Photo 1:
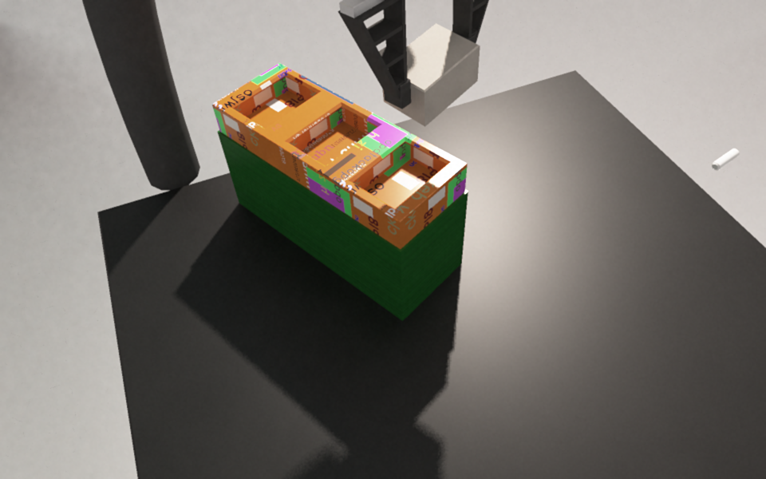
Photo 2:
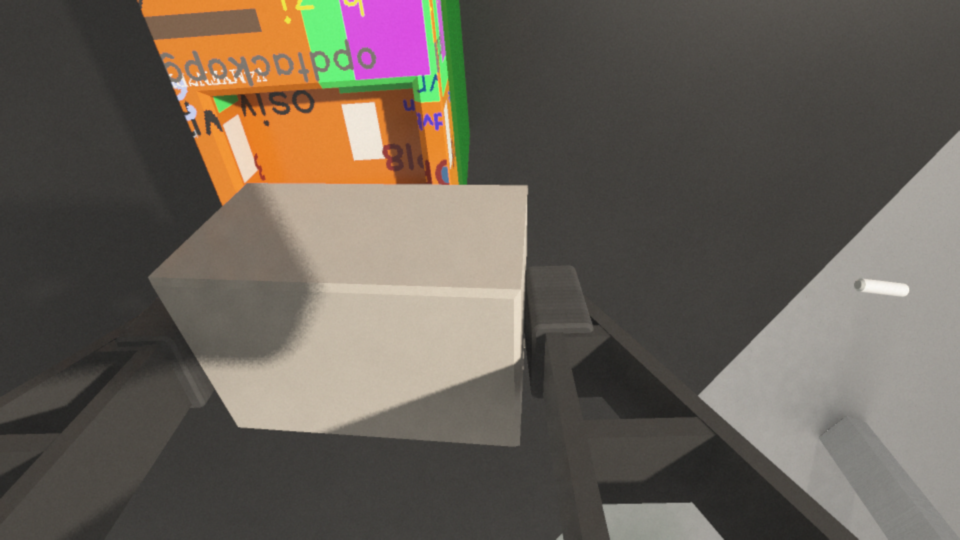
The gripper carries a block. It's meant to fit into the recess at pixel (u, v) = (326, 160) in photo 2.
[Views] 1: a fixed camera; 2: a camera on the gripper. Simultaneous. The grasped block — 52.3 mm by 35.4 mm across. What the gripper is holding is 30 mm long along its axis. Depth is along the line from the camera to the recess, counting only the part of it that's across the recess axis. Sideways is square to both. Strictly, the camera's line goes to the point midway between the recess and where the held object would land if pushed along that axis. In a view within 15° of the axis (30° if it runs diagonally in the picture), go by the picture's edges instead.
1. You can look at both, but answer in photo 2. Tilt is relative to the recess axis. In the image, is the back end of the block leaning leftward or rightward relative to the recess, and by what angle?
Leftward, 3°

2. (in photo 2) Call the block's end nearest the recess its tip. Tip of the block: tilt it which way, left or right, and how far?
3° to the left

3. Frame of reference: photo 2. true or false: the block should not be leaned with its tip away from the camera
false

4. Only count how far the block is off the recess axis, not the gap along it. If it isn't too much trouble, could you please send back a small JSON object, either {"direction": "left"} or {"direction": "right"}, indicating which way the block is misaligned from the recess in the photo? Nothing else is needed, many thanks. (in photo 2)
{"direction": "right"}
